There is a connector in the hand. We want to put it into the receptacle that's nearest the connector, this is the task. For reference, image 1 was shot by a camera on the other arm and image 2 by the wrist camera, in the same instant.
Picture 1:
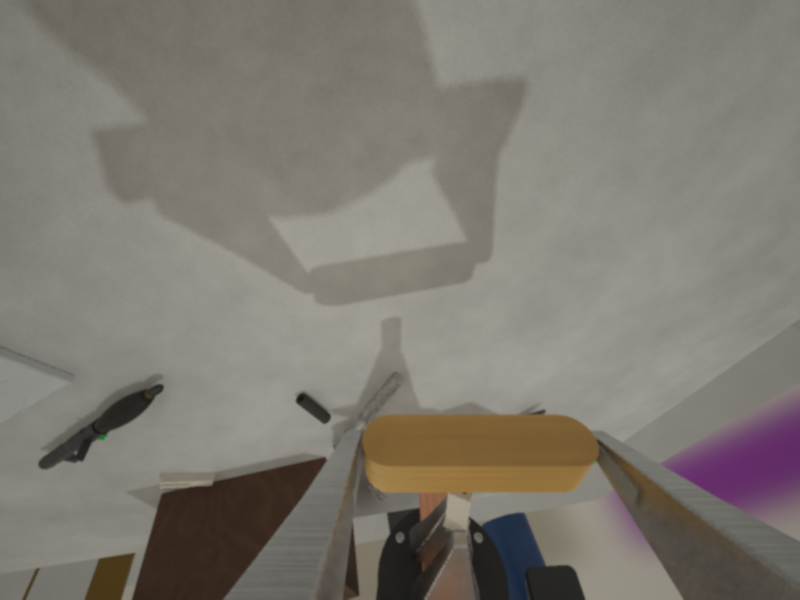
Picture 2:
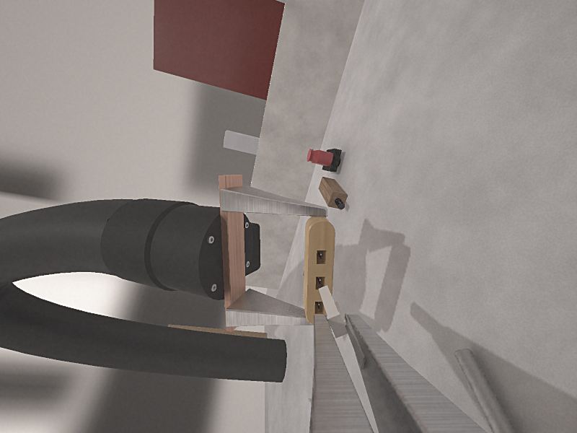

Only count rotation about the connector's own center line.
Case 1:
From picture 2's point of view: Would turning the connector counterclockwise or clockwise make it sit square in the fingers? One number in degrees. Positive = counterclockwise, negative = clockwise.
-23.5
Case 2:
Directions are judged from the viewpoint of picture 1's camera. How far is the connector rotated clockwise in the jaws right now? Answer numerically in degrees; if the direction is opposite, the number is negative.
23.5
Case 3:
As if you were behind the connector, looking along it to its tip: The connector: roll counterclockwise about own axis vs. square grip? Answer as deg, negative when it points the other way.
23.5
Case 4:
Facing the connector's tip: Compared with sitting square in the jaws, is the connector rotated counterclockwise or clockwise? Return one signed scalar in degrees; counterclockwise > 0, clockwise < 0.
-23.5
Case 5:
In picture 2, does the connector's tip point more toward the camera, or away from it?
Away
